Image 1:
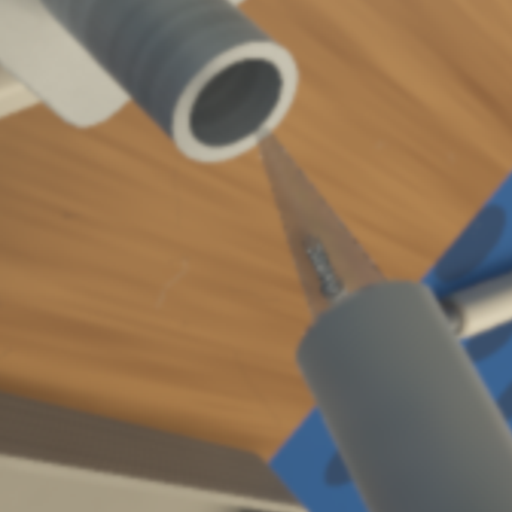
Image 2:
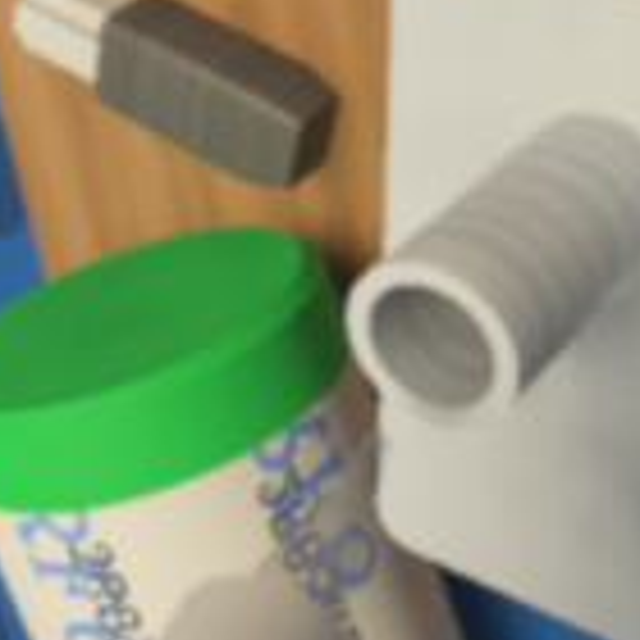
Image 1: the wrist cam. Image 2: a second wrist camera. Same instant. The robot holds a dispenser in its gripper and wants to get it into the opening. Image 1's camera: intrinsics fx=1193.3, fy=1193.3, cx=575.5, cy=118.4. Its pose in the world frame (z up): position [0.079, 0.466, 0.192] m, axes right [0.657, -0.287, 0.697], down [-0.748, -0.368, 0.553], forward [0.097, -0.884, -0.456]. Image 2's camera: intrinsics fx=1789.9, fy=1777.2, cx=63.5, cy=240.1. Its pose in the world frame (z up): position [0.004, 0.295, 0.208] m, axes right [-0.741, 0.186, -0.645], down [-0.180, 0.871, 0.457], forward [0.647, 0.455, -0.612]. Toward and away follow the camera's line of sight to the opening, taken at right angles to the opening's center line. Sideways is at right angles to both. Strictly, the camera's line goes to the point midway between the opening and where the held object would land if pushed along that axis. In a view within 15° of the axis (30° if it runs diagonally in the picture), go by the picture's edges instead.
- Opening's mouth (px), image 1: (237, 103)
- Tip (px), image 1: (261, 132)
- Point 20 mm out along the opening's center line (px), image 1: (356, 218)
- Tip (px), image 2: (380, 441)
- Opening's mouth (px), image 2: (430, 347)
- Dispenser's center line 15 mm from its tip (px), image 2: (312, 568)
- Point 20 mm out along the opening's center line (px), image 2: (279, 489)
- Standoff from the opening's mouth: 7.8 mm
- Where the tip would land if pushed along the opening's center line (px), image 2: (434, 388)
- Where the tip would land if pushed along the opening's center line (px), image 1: (216, 88)
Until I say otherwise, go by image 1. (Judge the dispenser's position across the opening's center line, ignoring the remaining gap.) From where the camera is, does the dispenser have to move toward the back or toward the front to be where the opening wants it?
back
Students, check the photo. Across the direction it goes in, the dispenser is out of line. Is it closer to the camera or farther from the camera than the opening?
Closer
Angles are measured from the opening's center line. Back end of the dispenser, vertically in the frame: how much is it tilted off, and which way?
14°, down
